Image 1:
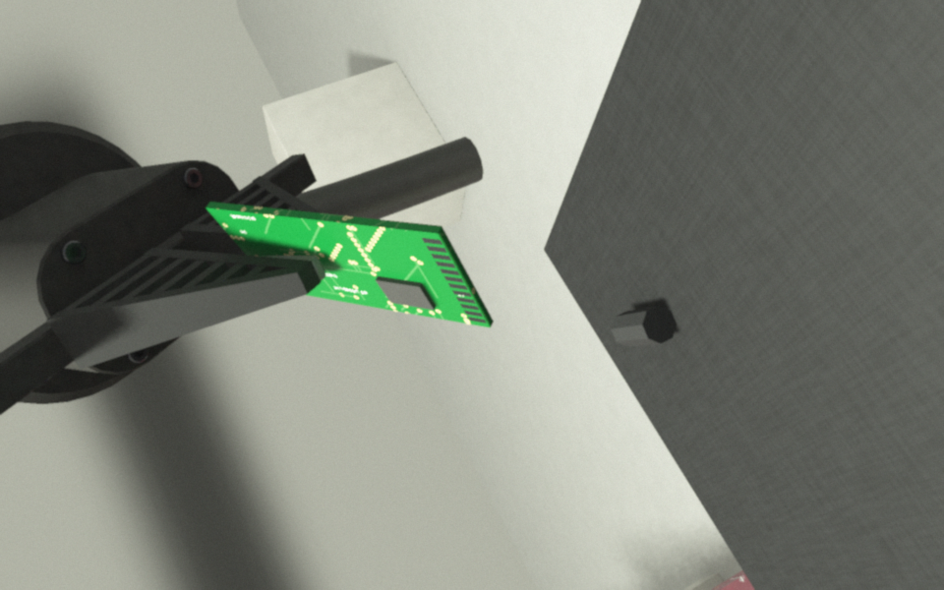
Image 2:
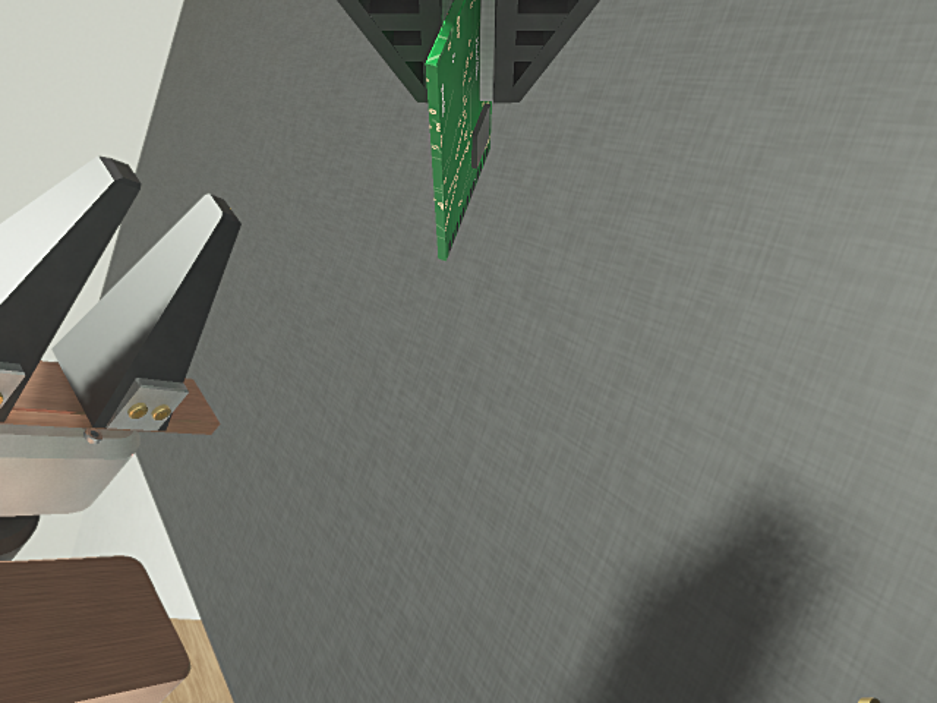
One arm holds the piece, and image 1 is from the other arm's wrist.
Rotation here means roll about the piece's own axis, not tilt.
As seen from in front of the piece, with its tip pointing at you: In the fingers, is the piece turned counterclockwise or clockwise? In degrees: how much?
counterclockwise, 19 degrees
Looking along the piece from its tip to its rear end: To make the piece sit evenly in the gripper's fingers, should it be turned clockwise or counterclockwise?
clockwise
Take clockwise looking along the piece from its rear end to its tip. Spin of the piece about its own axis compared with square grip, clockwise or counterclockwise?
clockwise
